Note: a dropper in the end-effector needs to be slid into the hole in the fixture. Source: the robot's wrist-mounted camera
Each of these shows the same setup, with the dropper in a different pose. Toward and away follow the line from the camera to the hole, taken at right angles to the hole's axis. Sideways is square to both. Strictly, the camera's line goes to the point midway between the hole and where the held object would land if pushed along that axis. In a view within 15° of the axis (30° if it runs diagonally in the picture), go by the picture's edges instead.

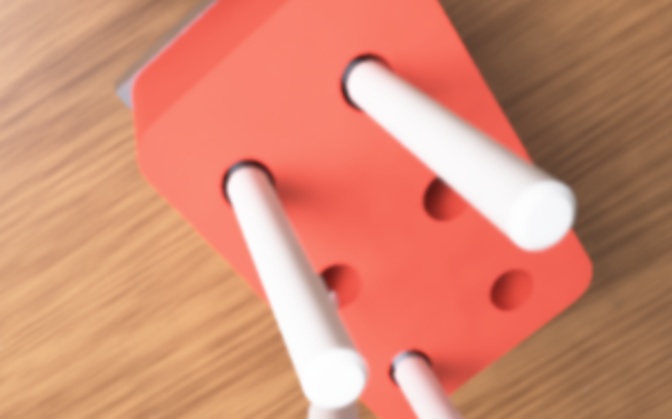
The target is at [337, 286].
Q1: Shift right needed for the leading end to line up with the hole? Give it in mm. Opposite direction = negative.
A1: 1.2
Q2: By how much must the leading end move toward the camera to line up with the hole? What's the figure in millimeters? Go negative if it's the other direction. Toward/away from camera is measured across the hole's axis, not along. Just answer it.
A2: 0.7
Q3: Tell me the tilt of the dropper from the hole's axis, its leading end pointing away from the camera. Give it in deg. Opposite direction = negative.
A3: 10

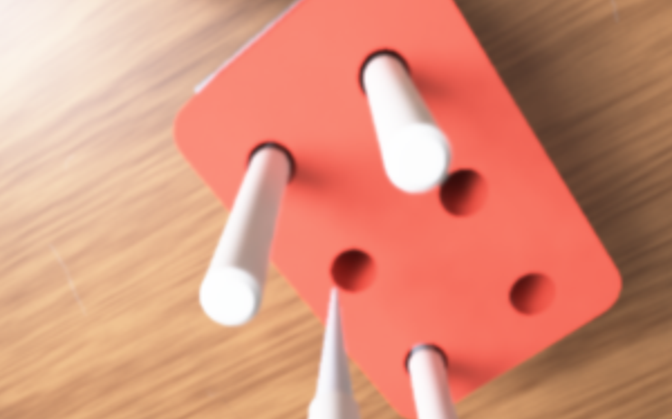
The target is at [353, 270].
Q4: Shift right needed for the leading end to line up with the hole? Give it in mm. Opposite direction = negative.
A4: 3.6
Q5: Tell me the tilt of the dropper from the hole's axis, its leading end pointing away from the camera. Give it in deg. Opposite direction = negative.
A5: -1

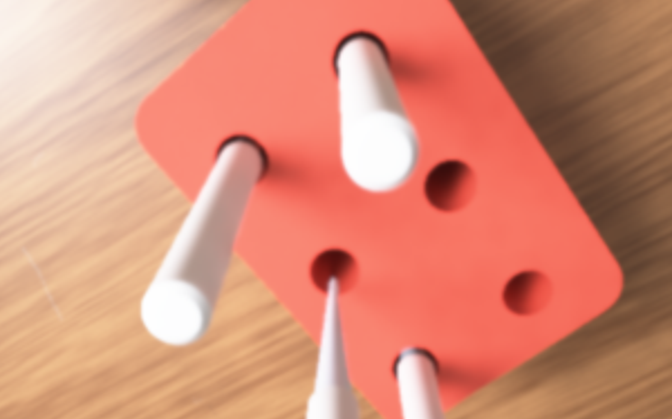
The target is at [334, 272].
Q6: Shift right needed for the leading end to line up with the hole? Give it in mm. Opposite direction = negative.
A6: 0.1
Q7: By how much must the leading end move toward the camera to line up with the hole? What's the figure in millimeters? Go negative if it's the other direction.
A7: 1.8
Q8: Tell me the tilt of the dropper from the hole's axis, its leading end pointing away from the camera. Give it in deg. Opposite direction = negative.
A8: -1

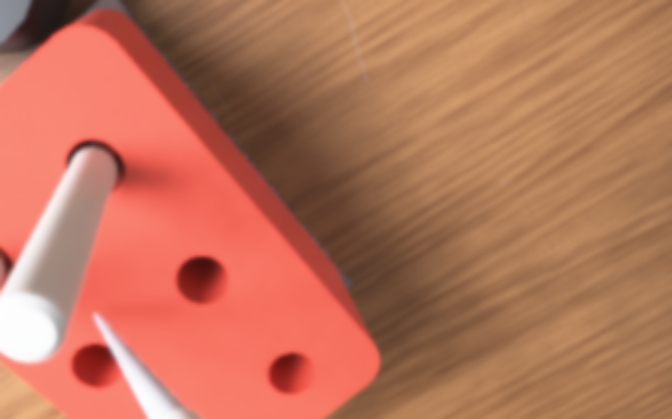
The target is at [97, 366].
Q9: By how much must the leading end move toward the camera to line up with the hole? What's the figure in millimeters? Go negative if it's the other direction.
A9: -11.2

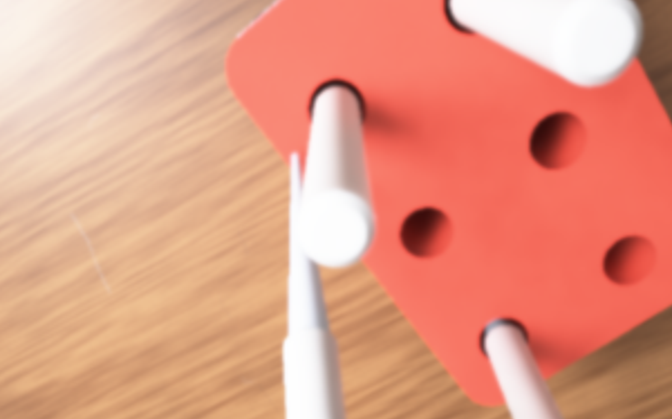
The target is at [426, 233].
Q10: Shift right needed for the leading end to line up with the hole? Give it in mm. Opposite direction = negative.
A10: 20.7
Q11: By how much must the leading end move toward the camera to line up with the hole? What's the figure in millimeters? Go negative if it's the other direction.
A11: -16.2
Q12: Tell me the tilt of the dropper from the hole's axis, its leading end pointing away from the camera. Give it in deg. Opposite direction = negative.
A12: -21

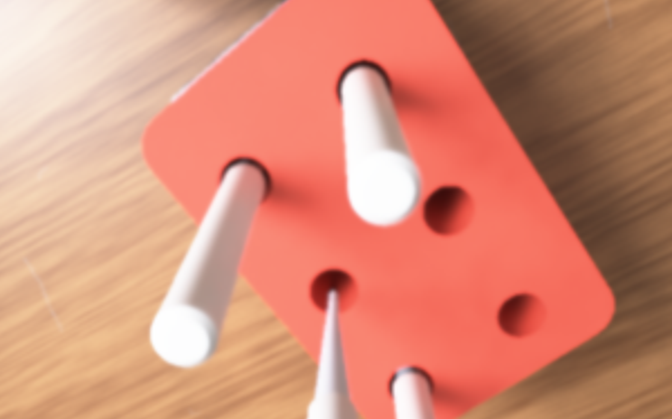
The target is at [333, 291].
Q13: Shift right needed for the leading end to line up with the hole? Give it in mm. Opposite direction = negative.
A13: 0.0
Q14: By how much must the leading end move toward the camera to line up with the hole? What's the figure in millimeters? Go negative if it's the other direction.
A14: 0.0
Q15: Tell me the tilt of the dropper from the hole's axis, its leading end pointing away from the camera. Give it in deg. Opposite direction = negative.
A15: 0

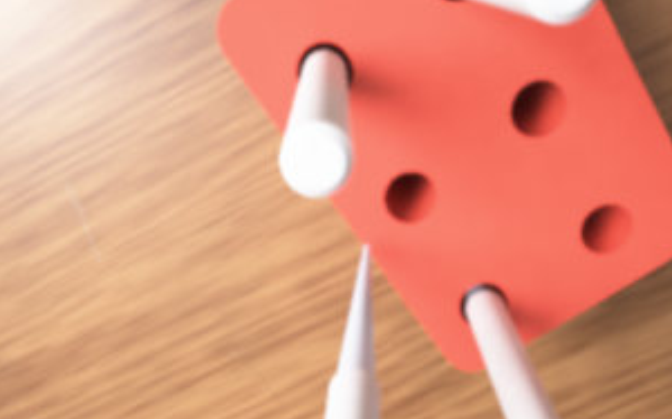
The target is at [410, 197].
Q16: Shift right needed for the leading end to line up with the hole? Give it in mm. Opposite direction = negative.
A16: 9.3
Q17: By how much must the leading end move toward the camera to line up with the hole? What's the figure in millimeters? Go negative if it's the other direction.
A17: 6.4
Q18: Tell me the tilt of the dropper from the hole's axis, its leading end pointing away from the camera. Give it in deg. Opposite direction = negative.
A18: -6
